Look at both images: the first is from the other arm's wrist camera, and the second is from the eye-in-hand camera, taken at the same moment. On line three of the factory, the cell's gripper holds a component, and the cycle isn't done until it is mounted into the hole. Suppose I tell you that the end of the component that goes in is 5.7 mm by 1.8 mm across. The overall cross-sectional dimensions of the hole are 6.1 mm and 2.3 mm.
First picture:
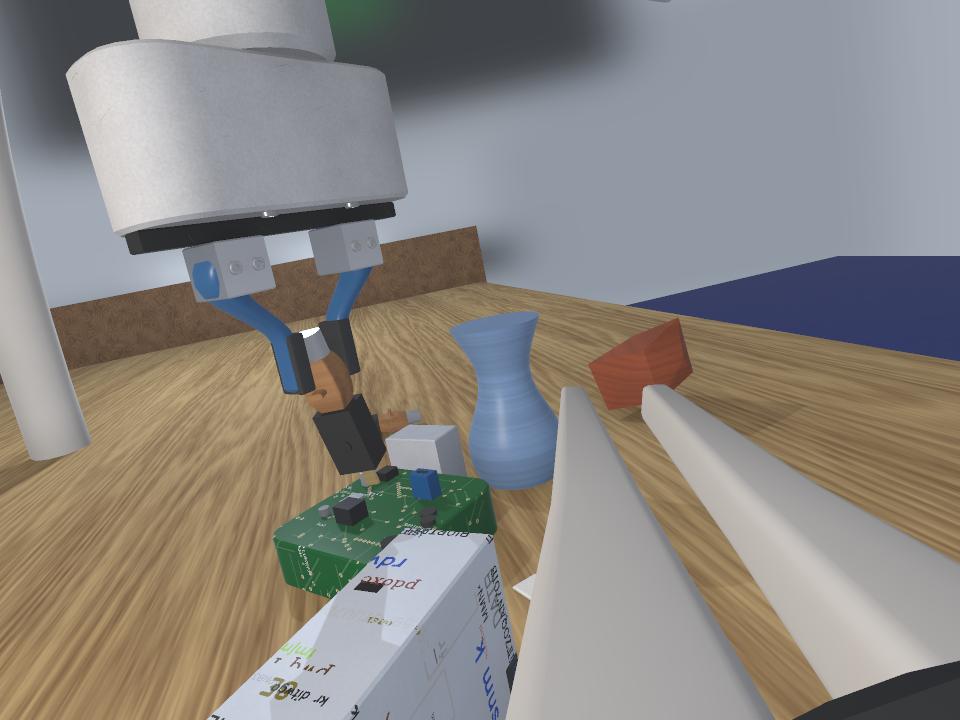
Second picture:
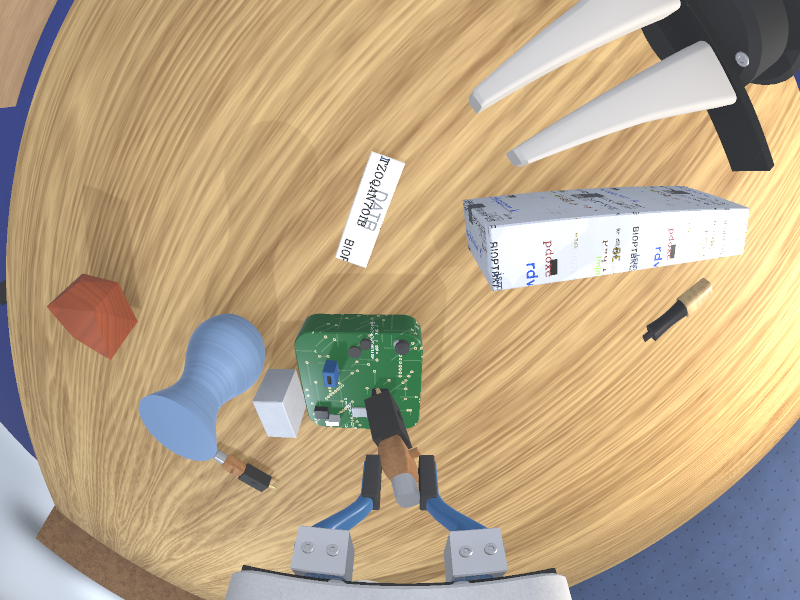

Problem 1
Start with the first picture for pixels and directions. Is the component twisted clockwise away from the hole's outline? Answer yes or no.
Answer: No

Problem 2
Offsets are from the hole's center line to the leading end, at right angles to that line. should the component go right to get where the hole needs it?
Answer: yes

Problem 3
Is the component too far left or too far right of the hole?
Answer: left

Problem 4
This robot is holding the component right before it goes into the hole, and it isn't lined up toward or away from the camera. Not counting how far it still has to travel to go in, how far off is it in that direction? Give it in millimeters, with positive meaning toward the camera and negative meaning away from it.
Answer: +18 mm

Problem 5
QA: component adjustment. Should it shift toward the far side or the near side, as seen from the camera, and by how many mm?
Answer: Far side, 18 mm

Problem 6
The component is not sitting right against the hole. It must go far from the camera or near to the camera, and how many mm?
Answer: Far from the camera, by 18 mm.

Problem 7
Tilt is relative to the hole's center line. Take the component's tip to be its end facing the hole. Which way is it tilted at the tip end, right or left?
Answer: right

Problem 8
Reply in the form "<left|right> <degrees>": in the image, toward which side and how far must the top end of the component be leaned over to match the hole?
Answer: right 9

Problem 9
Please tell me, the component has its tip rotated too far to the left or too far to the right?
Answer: Too far to the right.

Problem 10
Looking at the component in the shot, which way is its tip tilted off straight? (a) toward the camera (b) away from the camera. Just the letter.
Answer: b

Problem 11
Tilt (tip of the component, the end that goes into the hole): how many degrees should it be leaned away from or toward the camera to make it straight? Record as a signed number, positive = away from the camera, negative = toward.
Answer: -9°

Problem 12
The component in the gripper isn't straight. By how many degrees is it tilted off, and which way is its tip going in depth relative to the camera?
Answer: 9°, tip away from the camera

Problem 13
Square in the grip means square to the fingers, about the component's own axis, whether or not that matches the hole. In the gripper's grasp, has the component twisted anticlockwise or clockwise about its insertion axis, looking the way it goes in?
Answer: Anticlockwise

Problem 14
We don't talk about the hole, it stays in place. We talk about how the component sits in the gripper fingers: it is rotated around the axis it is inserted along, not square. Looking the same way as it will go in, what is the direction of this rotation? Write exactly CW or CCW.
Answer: CCW

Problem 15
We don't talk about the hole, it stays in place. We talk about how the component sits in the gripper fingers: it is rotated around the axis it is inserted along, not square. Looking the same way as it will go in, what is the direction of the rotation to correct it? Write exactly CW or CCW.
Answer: CW
